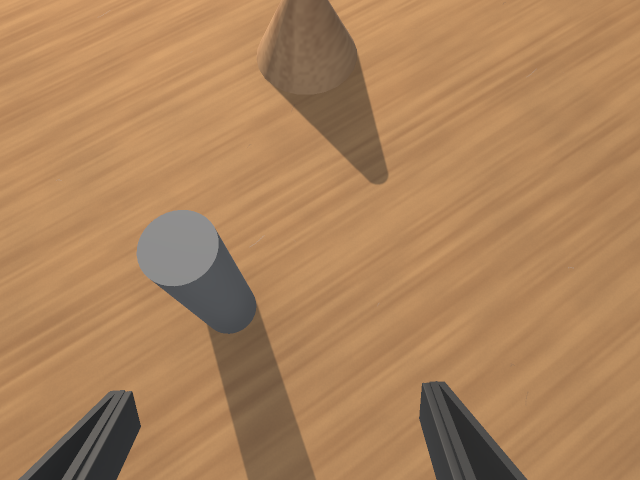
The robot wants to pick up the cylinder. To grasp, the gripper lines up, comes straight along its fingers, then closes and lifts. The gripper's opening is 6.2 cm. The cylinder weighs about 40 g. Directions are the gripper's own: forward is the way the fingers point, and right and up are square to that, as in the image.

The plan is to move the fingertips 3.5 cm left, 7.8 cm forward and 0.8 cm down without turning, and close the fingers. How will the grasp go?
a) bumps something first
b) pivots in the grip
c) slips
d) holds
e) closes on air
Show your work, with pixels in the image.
Open fingertips: (124, 277) and (284, 273)
Their height above the table: 5.1 cm
Way in: clear.
The fingers overlap it by 2.4 cm from their tips.
Width at the pads: 2.5 cm
Once gripped, the pads press on it head-on.
Weight: about 40 g
Center of mass: (209, 283)
The pads can hold that.
Answer: d
